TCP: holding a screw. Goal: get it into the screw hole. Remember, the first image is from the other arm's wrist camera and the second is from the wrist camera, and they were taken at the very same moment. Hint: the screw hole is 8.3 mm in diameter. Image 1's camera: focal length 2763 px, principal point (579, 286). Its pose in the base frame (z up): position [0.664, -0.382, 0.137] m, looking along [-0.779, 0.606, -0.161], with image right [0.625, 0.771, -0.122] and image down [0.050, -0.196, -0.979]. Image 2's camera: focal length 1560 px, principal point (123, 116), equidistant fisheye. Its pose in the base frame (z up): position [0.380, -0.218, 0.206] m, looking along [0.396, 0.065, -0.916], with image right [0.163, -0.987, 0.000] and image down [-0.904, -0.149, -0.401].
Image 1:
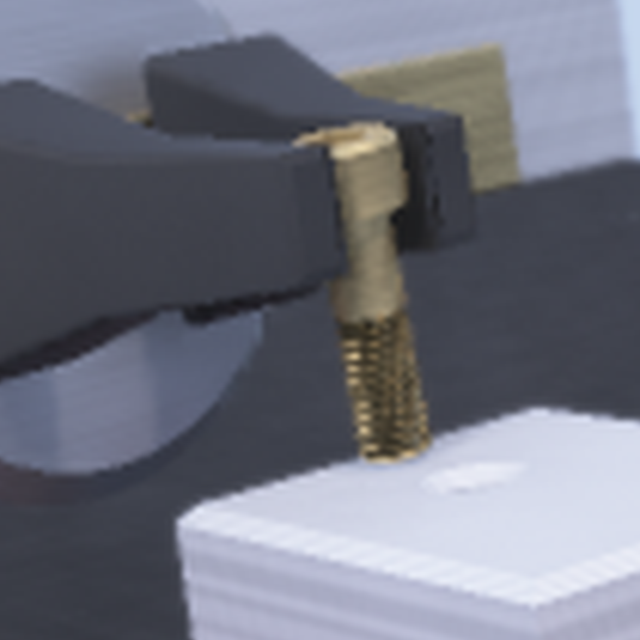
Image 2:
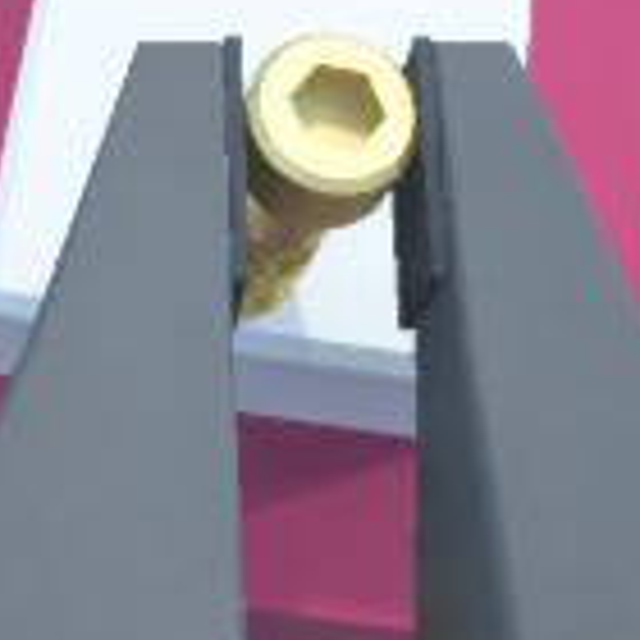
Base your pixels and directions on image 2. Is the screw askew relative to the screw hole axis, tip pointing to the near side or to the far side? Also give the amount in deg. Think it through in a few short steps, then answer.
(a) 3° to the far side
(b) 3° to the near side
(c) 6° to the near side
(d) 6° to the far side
Tip at (250, 276)
30 mm back along its center line: (323, 134)
If it were straight, that would be at (282, 147)
The difference has a component of 23.4 px to the far side
At about 12.89 px/mm, that's 23.4 / 12.89 = 1.8 mm
Its tail end leans asin(1.8 / 30) = 3° that way, so its tip points to the near side
Final answer: b

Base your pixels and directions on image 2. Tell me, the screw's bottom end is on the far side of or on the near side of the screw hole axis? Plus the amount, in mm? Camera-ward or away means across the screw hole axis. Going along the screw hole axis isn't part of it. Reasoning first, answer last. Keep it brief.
Image 2: tip at (250, 276), screw hole at (286, 121)
Image 1: tip at (396, 451), screw hole at (475, 477)
Let g be the gap along the axis, d the offset away from image 2's camera, and s the offset to the right in image 2
s ≈ 0.2 mm
In image 2 it looks -14.1 mm out along the axis: 0.41 g + 0.91 d = -14.1
In image 1 it looks 3.9 mm out along the axis: 0.97 g - 0.19 d - 0.11 s = 3.9
Solving: g = 0.9 mm, d = -15.9 mm
Final answer: Near side, 15.9 mm

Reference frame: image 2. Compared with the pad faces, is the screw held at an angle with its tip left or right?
Left

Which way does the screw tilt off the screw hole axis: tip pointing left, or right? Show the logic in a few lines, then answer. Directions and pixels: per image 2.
Tip at (250, 276)
30 mm back along its center line: (323, 134)
If it were straight, that would be at (282, 147)
The difference has a component of 37.0 px right
At about 14.03 px/mm, that's 37.0 / 14.03 = 2.6 mm
Its tail end leans asin(2.6 / 30) = 5° that way, so its tip points left
Final answer: Left
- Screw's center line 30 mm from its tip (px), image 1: (345, 180)
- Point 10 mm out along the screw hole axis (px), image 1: (463, 381)
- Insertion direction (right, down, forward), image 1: [0.12, 0.98, 0.16]
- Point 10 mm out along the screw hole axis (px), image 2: (297, 76)
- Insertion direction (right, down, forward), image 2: [0.00, 0.40, 0.92]
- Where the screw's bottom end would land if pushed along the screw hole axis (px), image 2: (249, 279)
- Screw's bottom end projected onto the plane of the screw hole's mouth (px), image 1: (397, 459)

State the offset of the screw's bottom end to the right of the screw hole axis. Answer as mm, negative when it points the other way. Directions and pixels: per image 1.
-7.8

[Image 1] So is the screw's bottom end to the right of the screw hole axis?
No

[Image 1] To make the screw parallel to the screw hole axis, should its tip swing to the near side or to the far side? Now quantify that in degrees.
Near side, 5°
